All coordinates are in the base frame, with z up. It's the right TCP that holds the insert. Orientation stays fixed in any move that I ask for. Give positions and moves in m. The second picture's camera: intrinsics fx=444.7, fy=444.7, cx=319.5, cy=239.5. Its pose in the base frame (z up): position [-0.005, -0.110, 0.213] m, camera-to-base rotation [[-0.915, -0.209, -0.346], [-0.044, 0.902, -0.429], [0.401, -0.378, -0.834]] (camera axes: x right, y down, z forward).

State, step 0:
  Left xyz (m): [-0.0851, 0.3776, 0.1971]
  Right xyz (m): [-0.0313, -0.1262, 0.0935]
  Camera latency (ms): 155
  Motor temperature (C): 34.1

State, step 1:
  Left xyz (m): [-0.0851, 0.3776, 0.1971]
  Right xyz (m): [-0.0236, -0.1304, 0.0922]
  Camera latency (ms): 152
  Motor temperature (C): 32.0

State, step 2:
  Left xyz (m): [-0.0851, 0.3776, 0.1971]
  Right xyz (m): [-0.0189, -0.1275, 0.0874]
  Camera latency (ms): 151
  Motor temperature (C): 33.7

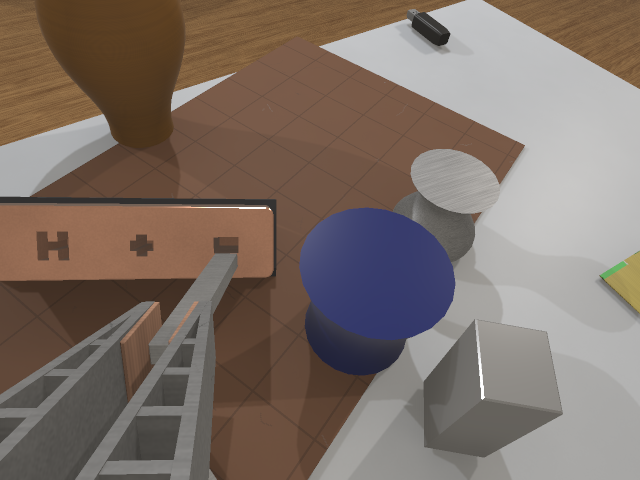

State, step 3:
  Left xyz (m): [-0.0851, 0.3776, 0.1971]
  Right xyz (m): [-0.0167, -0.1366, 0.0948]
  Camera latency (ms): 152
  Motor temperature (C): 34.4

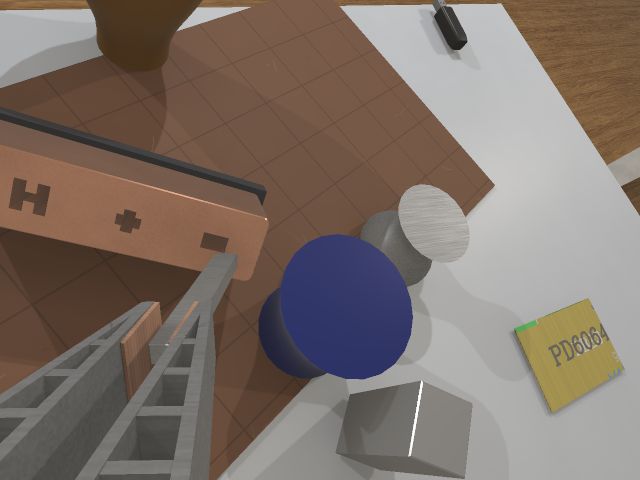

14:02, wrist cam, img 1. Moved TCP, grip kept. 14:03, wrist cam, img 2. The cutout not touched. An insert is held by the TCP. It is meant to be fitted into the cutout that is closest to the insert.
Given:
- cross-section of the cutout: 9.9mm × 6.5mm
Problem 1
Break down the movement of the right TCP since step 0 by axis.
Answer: [0.0146, -0.0104, 0.0013]
